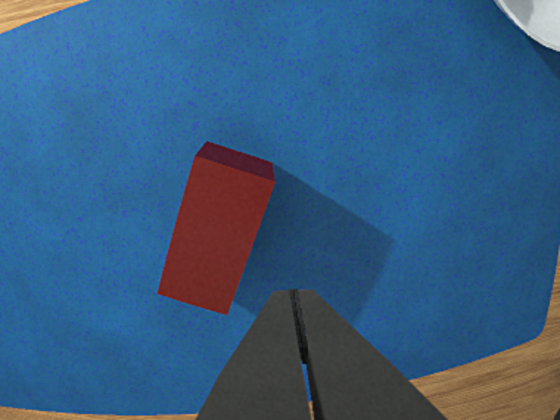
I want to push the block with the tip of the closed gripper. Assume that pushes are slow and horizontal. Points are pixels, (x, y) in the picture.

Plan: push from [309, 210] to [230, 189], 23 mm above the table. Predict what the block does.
It slides, and turns counterclockwise by about 35° (seen from above).
